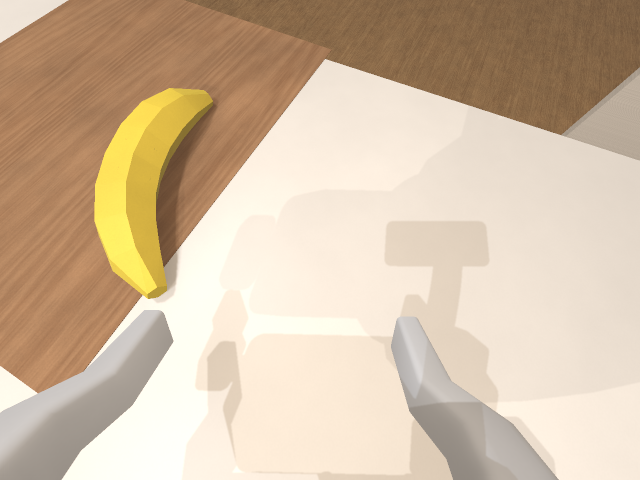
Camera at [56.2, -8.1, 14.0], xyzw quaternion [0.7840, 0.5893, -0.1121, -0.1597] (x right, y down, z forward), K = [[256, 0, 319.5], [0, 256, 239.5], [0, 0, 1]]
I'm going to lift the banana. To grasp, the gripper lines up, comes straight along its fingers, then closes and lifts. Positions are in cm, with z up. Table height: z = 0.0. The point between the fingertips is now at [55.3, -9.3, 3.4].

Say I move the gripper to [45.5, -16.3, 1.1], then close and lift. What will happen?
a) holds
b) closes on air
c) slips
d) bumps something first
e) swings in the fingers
a

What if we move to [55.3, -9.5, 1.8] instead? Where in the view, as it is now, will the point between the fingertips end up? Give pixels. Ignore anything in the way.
[281, 333]

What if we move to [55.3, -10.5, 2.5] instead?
[256, 340]
